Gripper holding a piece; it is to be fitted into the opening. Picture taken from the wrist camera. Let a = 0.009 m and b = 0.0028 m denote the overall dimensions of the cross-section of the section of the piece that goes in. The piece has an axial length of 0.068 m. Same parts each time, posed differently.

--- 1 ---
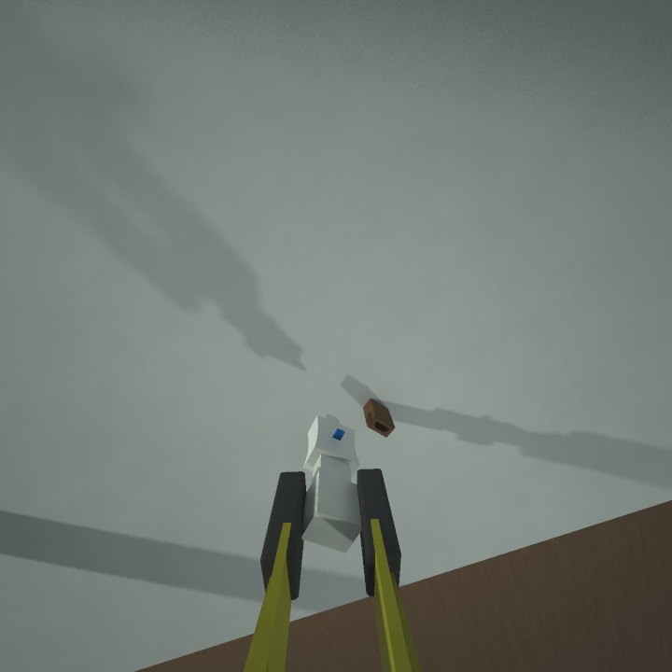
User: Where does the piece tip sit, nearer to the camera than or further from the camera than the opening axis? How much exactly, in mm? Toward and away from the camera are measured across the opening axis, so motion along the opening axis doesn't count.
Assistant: nearer, 14.3 mm

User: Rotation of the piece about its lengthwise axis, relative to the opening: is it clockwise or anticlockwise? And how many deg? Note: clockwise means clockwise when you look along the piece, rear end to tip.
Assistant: anticlockwise, 8 degrees
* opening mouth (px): (381, 427)

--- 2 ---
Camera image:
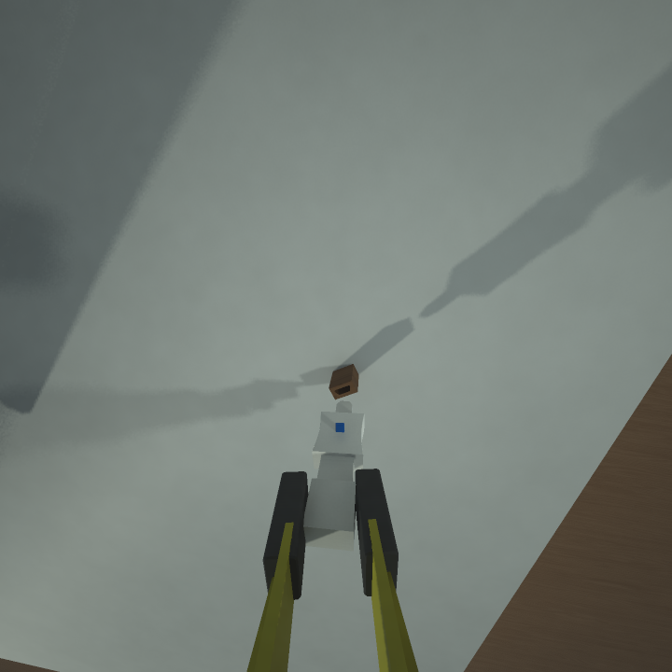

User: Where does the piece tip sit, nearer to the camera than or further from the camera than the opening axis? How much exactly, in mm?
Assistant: further, 3.0 mm

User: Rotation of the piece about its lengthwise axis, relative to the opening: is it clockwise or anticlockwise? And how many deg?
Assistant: clockwise, 24 degrees
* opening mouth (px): (343, 390)

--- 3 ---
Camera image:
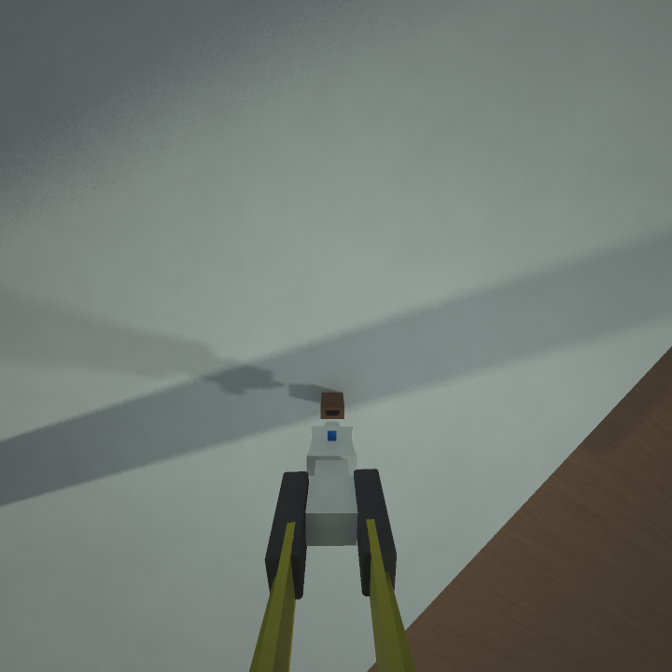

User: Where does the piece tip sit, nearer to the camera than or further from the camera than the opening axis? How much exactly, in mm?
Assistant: 0.0 mm

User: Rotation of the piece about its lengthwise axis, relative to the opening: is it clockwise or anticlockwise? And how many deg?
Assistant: 0 degrees
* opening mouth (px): (332, 413)

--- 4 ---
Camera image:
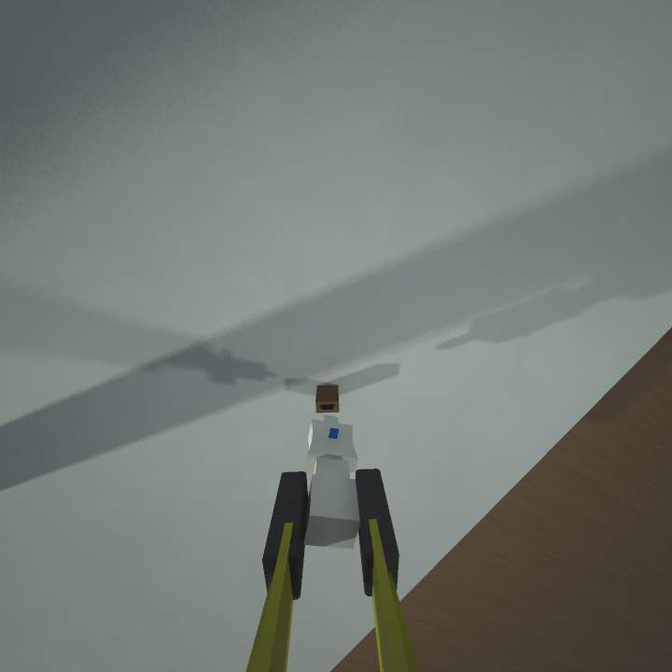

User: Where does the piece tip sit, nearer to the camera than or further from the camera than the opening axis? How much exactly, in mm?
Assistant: nearer, 3.1 mm

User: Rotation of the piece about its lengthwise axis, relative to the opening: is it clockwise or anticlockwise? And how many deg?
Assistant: clockwise, 12 degrees
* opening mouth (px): (327, 407)

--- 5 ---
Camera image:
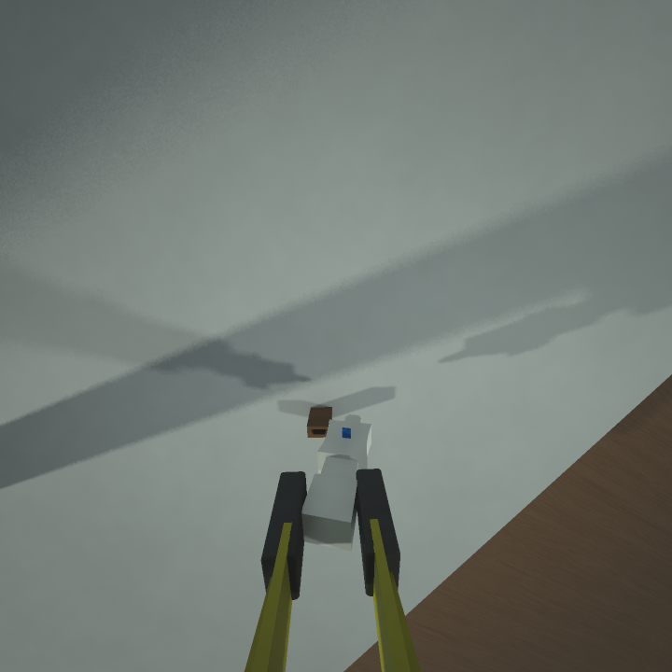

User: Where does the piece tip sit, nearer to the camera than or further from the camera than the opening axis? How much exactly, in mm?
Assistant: nearer, 17.8 mm

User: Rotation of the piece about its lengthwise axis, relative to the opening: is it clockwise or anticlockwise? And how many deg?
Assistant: 0 degrees
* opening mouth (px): (319, 432)

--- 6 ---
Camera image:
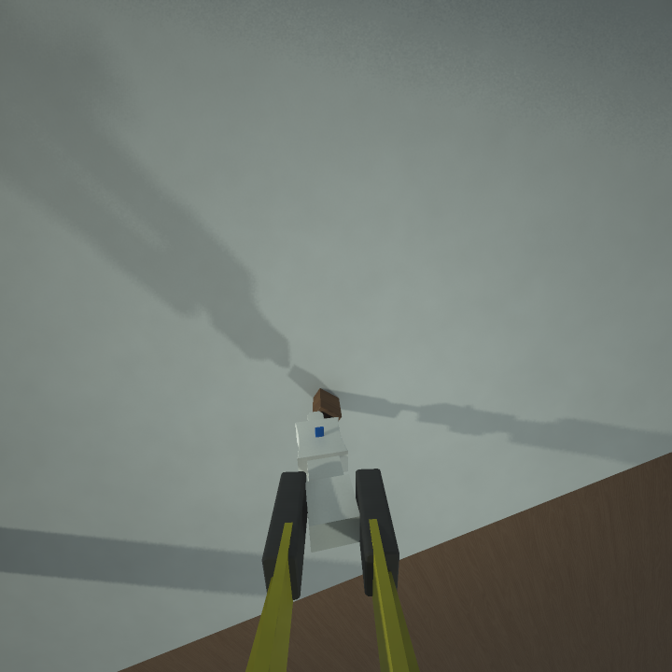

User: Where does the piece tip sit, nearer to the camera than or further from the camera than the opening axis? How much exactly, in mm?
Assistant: nearer, 4.9 mm

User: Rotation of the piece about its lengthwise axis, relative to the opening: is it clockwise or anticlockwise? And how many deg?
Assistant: anticlockwise, 34 degrees
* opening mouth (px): (327, 417)
